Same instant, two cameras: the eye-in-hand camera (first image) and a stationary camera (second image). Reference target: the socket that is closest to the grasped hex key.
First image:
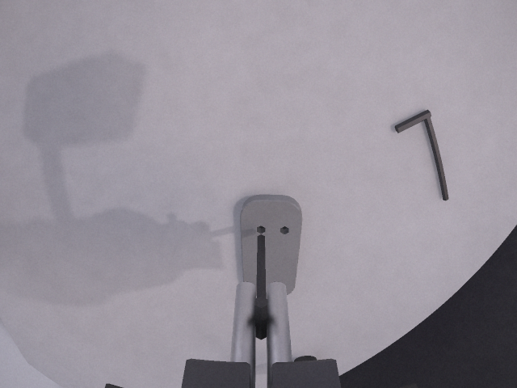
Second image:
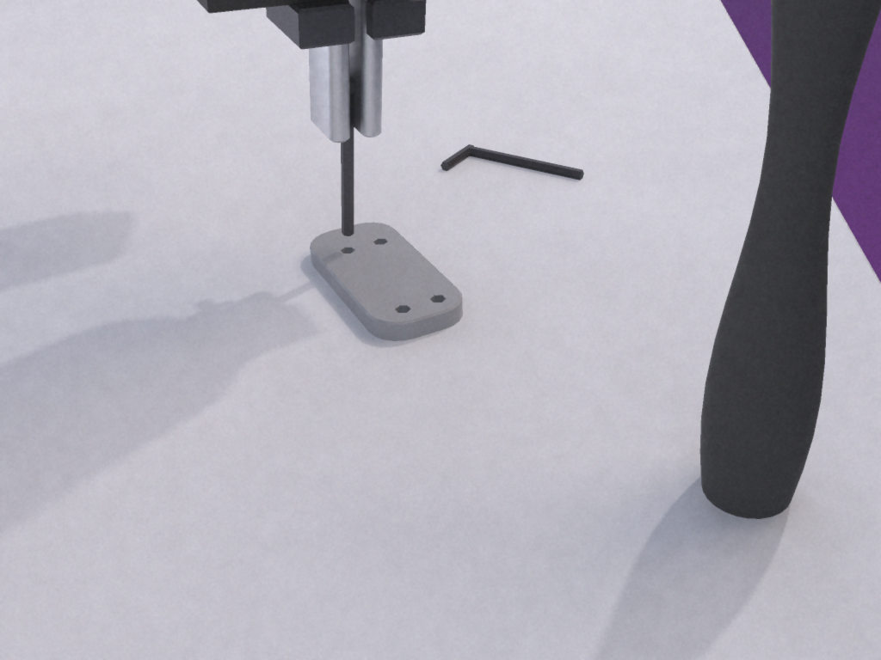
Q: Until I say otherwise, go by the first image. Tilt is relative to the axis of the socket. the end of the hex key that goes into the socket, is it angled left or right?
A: left

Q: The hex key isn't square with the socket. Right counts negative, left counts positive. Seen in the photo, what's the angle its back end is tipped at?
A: -4°

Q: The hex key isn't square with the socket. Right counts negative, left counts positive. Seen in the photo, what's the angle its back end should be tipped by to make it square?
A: 4°

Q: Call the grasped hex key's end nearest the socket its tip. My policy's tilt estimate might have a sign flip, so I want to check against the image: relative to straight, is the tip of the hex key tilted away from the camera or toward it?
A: The tip is tilted toward the camera.

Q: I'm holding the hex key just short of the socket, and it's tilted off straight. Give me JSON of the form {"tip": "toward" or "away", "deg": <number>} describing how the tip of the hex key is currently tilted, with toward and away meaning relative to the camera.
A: {"tip": "toward", "deg": 4}

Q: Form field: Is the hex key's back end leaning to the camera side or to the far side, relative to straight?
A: The back end leans 4° to the far side.
